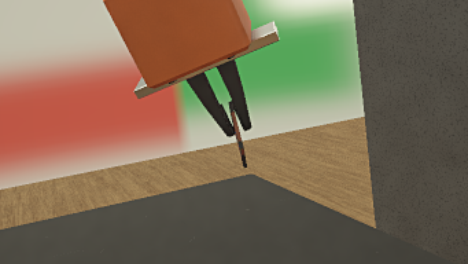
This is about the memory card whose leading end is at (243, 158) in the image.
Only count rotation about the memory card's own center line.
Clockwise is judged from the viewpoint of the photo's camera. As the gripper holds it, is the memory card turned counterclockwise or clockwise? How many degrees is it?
15° clockwise
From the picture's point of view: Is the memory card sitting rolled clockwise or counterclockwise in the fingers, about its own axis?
Clockwise
